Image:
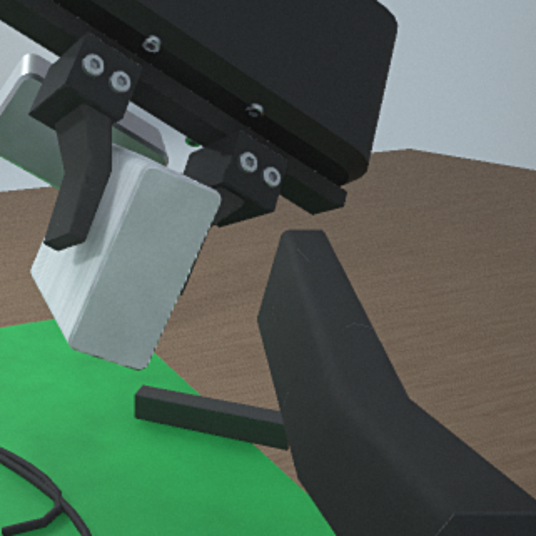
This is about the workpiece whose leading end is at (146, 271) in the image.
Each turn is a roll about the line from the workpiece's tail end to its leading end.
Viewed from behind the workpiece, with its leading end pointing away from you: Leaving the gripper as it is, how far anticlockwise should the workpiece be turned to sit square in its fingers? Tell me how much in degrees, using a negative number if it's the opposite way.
7.9

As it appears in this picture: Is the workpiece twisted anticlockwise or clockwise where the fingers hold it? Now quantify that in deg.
Anticlockwise, 7.9°

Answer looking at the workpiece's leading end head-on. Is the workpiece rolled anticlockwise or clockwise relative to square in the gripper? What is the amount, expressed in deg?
Anticlockwise, 7.9°
